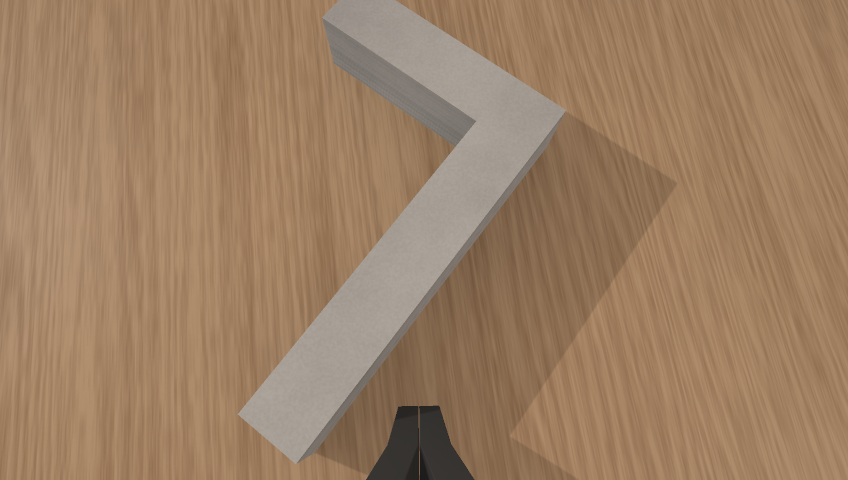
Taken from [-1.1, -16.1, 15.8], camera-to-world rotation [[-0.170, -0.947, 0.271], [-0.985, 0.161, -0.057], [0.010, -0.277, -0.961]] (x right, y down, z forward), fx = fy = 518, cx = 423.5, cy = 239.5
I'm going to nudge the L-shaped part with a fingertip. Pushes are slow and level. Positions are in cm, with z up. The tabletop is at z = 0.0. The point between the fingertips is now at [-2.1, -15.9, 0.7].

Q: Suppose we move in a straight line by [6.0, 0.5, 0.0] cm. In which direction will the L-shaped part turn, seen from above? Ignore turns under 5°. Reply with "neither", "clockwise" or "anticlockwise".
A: clockwise
